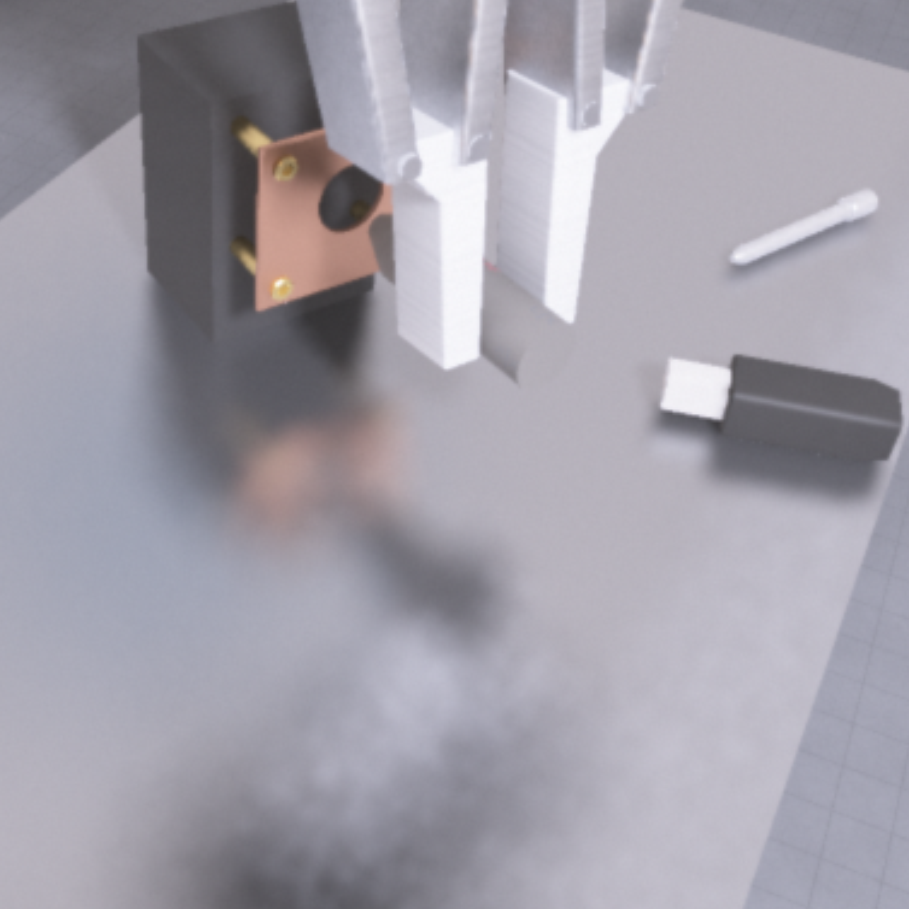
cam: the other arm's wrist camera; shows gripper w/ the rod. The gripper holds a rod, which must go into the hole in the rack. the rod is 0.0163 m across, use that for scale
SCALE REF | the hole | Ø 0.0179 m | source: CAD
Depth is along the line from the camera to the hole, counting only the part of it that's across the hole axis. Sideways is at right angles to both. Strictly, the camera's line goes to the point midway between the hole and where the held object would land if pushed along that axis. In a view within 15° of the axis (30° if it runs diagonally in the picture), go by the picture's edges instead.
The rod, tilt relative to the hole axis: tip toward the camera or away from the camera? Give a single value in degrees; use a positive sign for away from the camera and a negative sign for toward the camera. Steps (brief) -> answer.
If it were straight, the rod would be seen about 48° from end-on
It's seen about 51° from end-on
Its back end leans 51 - 48 = 3° away from the camera, so its tip points toward the camera
Answer: -3
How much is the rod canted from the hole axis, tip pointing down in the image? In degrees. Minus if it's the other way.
3
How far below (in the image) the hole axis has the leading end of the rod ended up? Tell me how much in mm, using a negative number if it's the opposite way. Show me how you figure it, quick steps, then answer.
Tip at (379, 226), hole at (351, 198)
Gap along the axis ≈ 11.7 mm
Pushed straight in, it lands at (351, 200)
Its miss has a component of 1.9 px down in the image
Scale that way ≈ 4.42 px/mm
Offset = 1.9 / 4.42 = 0.4 mm
Answer: 0.4
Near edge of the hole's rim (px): (330, 179)
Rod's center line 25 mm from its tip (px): (451, 282)
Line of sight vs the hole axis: 46°
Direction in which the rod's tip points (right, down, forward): [-0.62, -0.58, 0.53]
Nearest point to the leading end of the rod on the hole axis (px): (380, 223)
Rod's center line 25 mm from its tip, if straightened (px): (444, 284)
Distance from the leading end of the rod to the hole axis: 0.7 mm
